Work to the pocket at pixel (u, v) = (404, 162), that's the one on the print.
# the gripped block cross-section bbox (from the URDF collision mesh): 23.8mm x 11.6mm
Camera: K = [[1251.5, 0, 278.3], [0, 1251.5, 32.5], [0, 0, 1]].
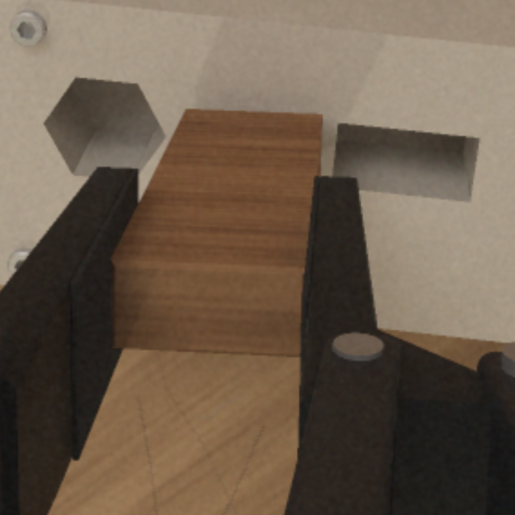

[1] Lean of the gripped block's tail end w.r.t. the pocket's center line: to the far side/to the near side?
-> Near side

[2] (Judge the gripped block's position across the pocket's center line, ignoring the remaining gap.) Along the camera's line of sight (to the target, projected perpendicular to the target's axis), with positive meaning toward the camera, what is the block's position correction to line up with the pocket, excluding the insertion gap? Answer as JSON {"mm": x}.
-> {"mm": -3}

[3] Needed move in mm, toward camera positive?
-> -3 mm

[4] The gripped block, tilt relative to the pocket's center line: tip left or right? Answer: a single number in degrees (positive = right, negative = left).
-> 0

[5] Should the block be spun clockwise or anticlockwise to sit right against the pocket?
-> clockwise

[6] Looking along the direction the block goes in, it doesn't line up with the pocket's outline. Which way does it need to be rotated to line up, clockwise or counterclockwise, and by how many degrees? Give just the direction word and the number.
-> clockwise 4
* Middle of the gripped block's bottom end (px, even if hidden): (253, 142)
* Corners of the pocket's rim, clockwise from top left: (338, 122), (480, 137), (470, 202), (331, 187)
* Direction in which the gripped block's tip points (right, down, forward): [0.06, -0.21, 0.98]
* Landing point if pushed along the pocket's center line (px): (255, 136)
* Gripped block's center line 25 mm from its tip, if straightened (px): (238, 209)
